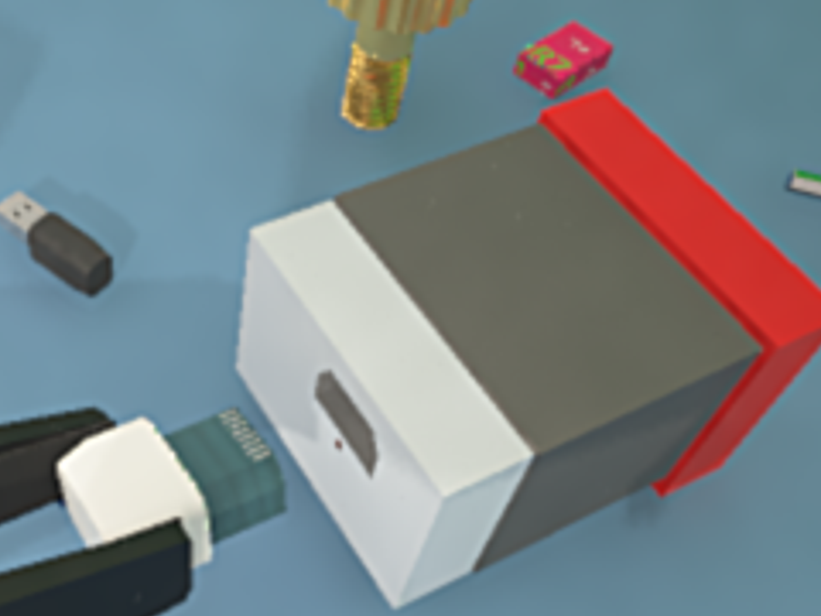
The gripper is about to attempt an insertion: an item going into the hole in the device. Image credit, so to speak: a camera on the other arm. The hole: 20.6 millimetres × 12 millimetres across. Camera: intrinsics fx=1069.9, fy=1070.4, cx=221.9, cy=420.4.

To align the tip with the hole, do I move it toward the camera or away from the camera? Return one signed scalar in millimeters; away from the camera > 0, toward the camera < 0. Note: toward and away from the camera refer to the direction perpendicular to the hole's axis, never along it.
1.2
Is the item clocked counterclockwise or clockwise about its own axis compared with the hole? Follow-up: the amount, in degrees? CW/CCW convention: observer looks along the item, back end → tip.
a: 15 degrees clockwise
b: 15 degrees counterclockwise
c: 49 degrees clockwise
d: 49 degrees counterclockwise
b
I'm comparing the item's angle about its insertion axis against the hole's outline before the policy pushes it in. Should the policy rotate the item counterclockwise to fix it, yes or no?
No.
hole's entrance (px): (346,418)
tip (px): (257,452)
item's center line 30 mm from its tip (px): (99,520)
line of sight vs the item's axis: 72 degrees
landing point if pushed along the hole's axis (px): (347,414)
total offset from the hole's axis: 1.3 mm
